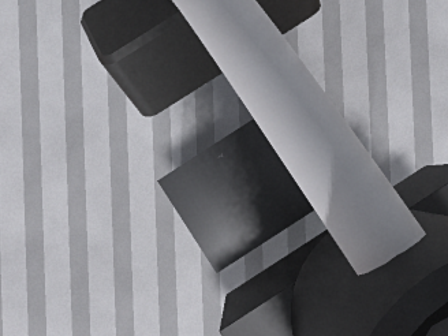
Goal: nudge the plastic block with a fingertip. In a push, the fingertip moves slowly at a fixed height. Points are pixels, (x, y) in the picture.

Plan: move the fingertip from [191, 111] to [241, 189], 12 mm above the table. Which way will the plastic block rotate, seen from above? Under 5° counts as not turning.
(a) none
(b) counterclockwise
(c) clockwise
a
